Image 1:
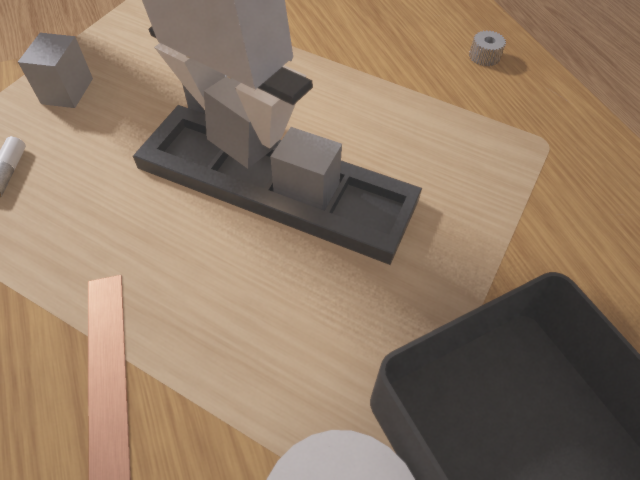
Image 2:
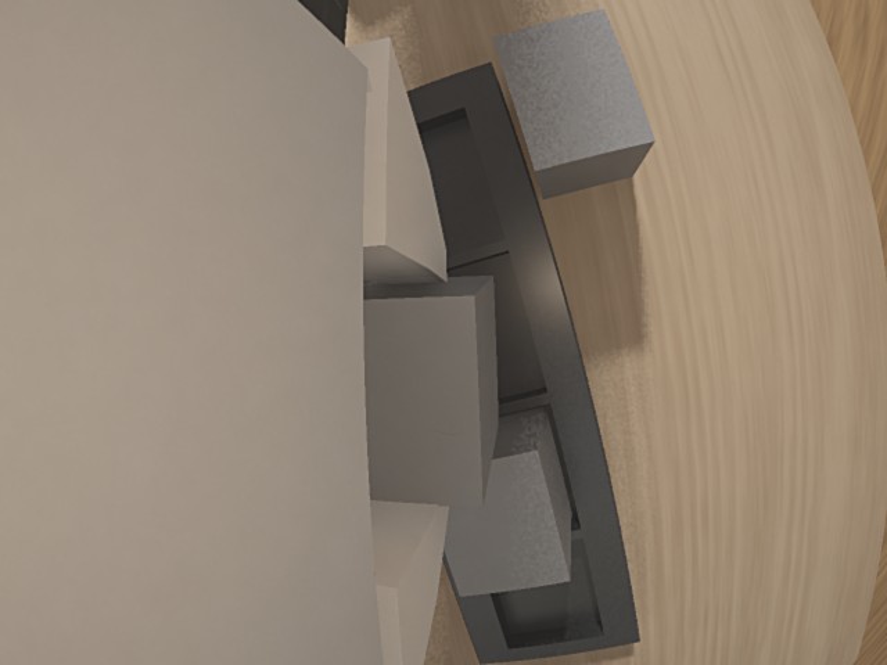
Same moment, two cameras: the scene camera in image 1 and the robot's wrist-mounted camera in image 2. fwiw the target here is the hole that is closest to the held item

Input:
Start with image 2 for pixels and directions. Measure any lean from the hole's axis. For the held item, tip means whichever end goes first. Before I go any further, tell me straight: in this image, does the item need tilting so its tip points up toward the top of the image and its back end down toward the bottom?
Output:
No
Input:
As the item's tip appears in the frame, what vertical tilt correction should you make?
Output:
Tip tilted down
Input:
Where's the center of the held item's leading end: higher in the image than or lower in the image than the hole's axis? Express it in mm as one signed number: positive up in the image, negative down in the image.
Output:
-1
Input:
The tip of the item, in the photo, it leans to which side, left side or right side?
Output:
left
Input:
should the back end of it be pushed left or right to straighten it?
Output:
left
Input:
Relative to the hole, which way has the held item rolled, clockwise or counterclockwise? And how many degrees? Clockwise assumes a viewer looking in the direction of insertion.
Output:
clockwise, 14 degrees
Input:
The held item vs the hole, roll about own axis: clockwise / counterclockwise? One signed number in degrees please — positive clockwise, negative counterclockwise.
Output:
14
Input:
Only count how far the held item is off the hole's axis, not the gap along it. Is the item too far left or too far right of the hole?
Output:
left
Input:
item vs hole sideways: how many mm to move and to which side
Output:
4 mm, right
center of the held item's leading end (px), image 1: [242, 142]
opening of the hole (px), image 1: [249, 161]
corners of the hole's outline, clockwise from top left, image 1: [235, 136], [286, 154], [264, 188], [210, 168]
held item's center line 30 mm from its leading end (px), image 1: [243, 110]
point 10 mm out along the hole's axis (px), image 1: [247, 152]
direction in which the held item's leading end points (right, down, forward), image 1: [-0.12, 0.56, 0.82]
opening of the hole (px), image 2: [471, 337]
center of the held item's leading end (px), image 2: [436, 353]
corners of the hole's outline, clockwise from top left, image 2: [396, 284], [508, 250], [547, 392], [435, 419]
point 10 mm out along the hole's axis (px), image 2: [464, 341]
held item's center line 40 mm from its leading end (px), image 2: [396, 403]
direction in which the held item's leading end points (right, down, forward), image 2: [0.15, -0.19, 0.97]
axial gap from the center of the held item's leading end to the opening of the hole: 25 mm
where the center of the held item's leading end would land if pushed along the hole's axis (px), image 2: [457, 341]
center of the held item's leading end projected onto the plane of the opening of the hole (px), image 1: [246, 165]
